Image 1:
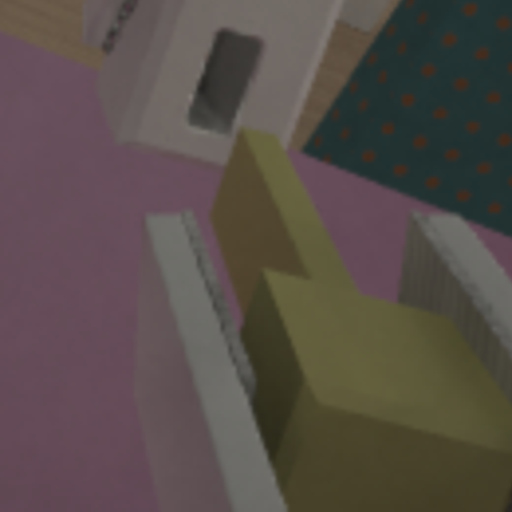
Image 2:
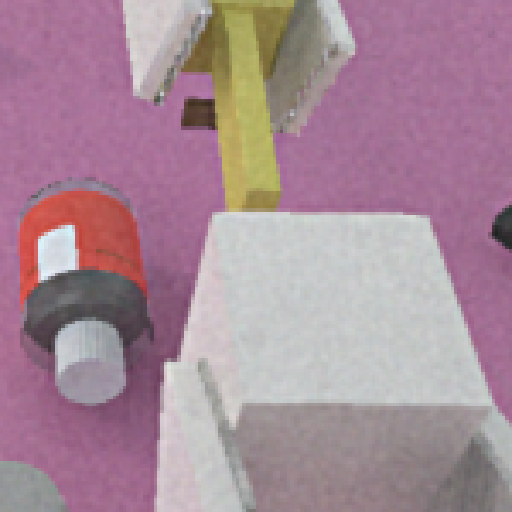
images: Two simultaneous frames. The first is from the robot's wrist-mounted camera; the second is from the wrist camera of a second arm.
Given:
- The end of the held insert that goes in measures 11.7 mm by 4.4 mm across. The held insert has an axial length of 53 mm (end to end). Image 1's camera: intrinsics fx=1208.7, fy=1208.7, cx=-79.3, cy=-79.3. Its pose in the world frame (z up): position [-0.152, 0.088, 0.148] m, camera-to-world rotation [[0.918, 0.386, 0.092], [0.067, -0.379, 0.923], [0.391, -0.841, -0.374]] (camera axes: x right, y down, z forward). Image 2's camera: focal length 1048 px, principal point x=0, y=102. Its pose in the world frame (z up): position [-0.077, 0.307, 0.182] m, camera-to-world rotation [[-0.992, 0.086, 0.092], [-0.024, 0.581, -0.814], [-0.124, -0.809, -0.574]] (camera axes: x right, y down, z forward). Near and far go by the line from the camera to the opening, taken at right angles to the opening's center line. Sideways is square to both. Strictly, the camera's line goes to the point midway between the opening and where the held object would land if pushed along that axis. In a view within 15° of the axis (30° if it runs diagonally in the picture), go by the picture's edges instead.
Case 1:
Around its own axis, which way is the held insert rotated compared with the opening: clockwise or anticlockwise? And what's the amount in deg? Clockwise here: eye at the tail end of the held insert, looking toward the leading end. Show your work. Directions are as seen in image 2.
Across its leading end, its midline runs from x=238, y=218 to x=272, y=221
Matched to the opening, that would run from x=238, y=219 to x=272, y=221
So it's rolled about 2° anticlockwise
Final answer: Anticlockwise, 2°
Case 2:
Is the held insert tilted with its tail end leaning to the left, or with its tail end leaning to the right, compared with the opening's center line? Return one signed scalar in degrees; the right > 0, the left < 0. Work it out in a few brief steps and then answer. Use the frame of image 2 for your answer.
Leading end at x=255, y=220
30 mm back along its center line: x=234, y=67
If it were straight, that would be at x=224, y=63
The difference has a component of 9.1 px to the right
At about 6.79 px/mm, that's 9.1 / 6.79 = 1.3 mm
Its tail end leans asin(1.3 / 30) = 2° that way, so its leading end points to the left
Final answer: 2
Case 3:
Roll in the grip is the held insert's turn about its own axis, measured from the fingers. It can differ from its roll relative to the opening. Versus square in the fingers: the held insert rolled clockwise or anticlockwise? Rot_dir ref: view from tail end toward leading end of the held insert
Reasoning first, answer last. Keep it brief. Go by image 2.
Across its leading end, its midline runs from x=238, y=218 to x=272, y=221
Square in the fingers, that would run from x=240, y=216 to x=271, y=224
So it's rolled about 14° clockwise
Final answer: Clockwise
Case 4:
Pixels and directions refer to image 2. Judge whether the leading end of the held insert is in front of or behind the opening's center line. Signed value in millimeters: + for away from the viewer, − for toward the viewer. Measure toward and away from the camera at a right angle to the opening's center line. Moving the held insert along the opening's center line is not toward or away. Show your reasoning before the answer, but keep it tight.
Image 2: leading end at x=255, y=220, opening at x=280, y=322
Image 1: leading end at x=242, y=177, opening at x=224, y=84
Let g be the gap along the axis, d the offset away from image 2's camera, and s the offset to the right in image 2
s ≈ -0.5 mm
In image 2 it looks 13.3 mm out along the axis: 0.85 g - 0.53 d = 13.3
In image 1 it looks -3.8 mm across the axis (right is positive): -0.92 d - 0.4 s = -3.8
Solving: g = 18.4 mm, d = 4.3 mm
Final answer: 4.3
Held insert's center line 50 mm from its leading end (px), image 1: x=373, y=488
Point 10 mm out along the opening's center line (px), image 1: x=244, y=115
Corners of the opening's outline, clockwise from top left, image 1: x=219, y=29, x=265, y=42, x=229, y=137, x=184, y=125
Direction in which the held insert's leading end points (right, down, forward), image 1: [0.07, -0.24, 0.97]
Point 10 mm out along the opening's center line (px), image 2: x=266, y=252
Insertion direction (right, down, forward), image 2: [-0.02, 0.71, -0.71]
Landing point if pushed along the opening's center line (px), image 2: x=280, y=343
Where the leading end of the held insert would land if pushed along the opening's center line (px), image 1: x=206, y=113
